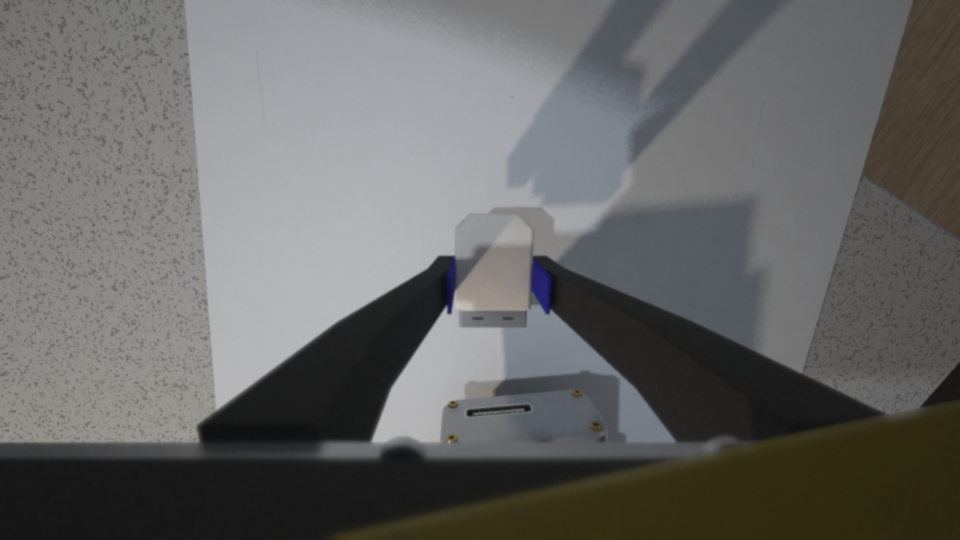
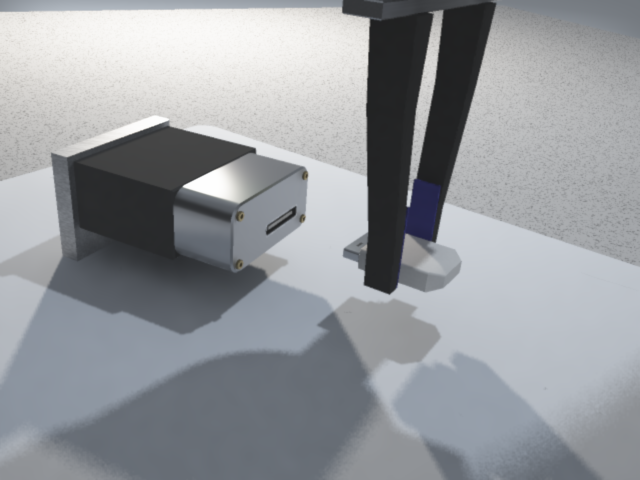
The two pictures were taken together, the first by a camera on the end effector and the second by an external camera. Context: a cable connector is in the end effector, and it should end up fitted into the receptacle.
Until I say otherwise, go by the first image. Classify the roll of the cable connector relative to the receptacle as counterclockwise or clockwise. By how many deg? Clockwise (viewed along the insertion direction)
clockwise, 2 degrees
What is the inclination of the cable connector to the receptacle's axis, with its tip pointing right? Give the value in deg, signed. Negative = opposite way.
-5
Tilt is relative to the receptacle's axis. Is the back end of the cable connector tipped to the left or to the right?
right
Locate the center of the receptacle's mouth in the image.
(498, 410)
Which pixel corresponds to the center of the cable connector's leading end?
(492, 325)
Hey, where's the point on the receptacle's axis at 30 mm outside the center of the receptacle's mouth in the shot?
(494, 353)
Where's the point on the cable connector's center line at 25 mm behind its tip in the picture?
(493, 272)
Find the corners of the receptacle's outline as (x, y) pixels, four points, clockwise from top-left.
(466, 409), (529, 403), (531, 411), (466, 417)
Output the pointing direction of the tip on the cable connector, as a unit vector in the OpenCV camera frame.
[0.00, 0.98, 0.21]
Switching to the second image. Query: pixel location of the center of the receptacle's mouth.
(281, 220)
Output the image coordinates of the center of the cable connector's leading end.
(358, 242)
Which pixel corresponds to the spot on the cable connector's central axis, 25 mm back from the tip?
(403, 257)
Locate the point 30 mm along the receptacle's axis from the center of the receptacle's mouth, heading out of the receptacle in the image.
(333, 235)
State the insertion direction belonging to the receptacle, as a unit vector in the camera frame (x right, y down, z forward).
[-0.88, -0.27, 0.38]
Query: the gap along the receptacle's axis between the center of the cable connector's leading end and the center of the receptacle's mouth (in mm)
44 mm
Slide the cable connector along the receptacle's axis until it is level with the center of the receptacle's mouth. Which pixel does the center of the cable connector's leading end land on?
(281, 219)
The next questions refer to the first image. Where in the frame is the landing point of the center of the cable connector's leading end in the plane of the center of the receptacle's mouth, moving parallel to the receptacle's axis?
(498, 410)
